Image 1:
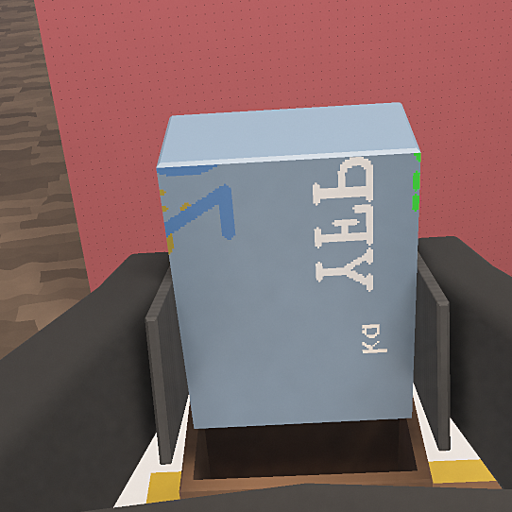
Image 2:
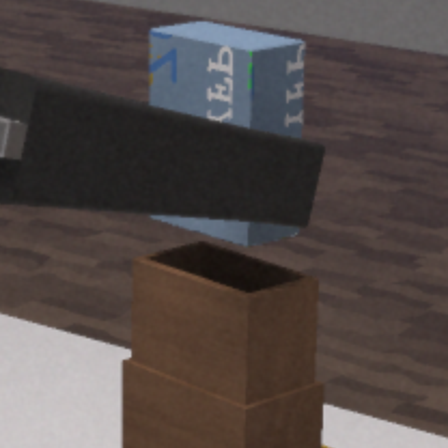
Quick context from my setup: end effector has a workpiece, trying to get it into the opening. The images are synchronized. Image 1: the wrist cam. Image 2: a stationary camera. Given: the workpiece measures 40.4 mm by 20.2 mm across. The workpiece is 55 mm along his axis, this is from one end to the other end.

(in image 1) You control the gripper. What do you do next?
It's lined up and straight, so guide it straight in.
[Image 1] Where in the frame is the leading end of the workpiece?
(300, 389)
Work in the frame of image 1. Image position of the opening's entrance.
(302, 432)
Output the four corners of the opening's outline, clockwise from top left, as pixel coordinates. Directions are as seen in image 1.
(201, 399), (400, 390), (417, 470), (192, 480)
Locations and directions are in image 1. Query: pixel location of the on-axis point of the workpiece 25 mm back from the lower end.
(294, 283)
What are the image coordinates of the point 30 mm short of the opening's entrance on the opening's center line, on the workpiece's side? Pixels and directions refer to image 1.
(297, 313)
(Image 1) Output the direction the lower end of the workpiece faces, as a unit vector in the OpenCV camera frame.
[0.06, 0.86, 0.50]
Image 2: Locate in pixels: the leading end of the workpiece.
(223, 226)
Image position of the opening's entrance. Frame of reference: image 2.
(224, 267)
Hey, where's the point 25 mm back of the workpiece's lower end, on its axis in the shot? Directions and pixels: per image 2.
(224, 140)
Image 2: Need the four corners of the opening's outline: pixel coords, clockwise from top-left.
(144, 258), (202, 243), (306, 277), (248, 293)
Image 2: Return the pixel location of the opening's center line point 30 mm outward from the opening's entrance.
(226, 165)
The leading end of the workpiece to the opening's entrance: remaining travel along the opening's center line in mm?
12.3 mm
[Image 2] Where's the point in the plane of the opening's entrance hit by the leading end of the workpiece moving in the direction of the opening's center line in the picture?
(222, 268)
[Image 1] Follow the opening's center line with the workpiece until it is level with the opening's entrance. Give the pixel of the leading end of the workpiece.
(302, 435)
